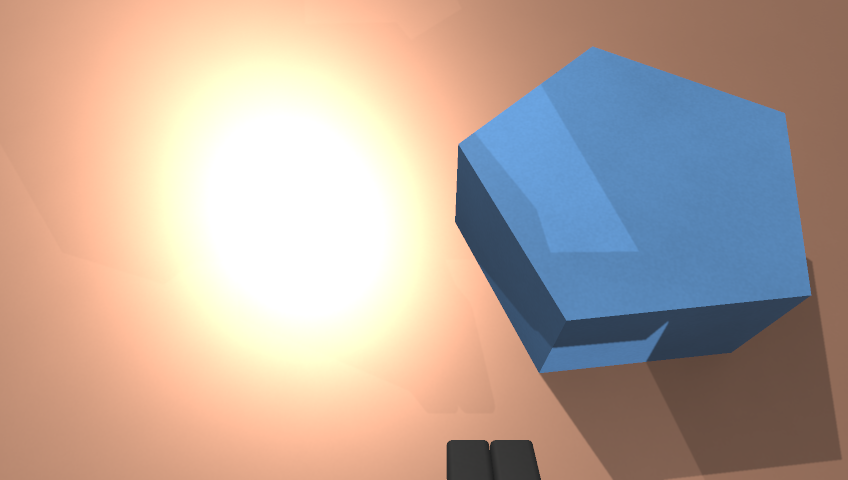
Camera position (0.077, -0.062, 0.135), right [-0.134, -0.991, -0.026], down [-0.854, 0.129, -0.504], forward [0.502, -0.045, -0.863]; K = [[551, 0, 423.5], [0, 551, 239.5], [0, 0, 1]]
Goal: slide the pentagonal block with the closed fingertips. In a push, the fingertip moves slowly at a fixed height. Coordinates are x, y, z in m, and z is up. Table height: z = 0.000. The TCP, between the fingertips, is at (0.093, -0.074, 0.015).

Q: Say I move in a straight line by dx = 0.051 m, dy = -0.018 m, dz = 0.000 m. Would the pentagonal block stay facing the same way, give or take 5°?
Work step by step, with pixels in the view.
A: The push goes from (488, 465) to (520, 241).
In the view, it goes mostly up.
The center of mass is at (617, 213). Projected to the push's height, it's at (615, 217).
The push's line passes left of the center of mass.
Pushing up, left of the center of mass, turns it clockwise.
Answer: No

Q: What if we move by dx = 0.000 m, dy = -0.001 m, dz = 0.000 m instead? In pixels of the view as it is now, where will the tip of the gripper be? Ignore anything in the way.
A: (491, 465)

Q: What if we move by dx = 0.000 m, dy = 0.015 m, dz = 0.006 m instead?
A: (414, 472)
